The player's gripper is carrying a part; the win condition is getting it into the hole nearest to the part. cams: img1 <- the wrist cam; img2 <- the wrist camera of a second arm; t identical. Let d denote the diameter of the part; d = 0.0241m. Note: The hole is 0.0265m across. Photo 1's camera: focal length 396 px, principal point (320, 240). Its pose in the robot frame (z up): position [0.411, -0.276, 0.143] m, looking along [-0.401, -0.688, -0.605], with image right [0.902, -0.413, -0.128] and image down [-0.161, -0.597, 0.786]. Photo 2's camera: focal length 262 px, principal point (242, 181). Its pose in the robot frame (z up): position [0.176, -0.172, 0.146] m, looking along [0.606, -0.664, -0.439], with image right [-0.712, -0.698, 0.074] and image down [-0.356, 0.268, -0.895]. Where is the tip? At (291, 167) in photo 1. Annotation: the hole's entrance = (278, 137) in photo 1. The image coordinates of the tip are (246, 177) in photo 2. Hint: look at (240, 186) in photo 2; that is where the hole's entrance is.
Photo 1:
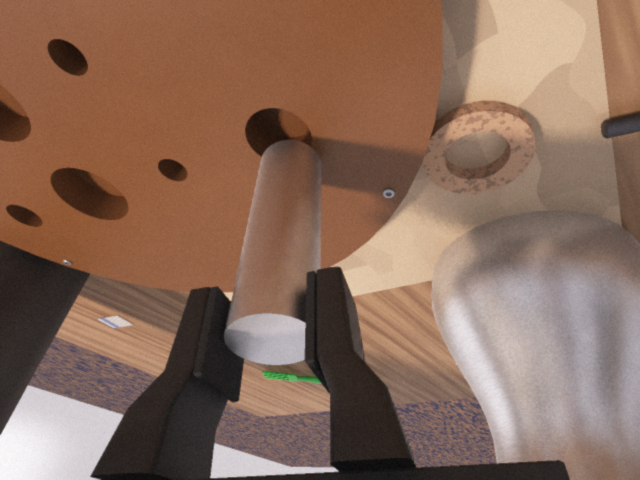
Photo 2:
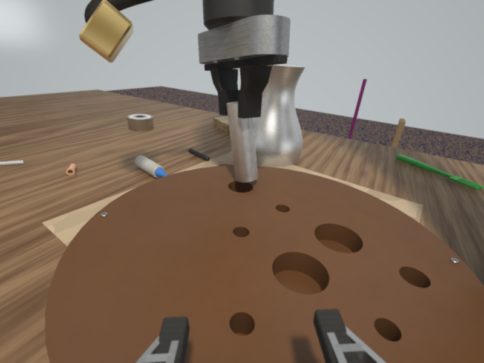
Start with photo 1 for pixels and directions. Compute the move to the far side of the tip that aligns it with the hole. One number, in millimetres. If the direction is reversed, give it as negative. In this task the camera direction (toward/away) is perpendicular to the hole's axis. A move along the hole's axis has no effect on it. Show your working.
Photo 1: tip at (291, 167), hole at (278, 137)
Photo 2: tip at (246, 177), hole at (240, 186)
Let g be the gap along the axis, d the offset away from photo 1's camera, and s the offset to the right in photo 1
s ≈ 7.7 mm
In photo 1 it looks 9.1 mm out along the axis: 0.64 g + 0.76 d - 0.03 s = 9.1
In photo 2 it looks 9.7 mm out along the axis: 0.89 g + 0.05 d + 0.45 s = 9.7
Solving: g = 6.6 mm, d = 6.7 mm
So: -6.7
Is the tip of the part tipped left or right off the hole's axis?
left
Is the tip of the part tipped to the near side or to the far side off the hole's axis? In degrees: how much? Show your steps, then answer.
If it were straight, the part would be seen about 43° from end-on
It's seen about 34° from end-on
Its tail end leans 43 - 34 = 9° to the near side, so its tip points to the far side
So: 9° to the far side
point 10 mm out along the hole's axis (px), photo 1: (273, 154)
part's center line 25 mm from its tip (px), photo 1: (286, 207)
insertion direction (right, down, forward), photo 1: [0.13, -0.79, 0.60]
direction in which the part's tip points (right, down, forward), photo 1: [0.01, -0.70, 0.72]
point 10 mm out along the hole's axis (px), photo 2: (241, 177)
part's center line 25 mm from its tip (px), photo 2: (244, 155)
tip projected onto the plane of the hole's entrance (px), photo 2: (246, 183)
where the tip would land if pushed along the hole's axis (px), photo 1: (294, 156)
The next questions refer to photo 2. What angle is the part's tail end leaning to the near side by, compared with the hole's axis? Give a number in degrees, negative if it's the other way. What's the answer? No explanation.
-3
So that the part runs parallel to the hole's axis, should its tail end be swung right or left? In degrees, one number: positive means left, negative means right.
-10
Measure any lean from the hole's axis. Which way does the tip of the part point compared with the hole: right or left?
Right
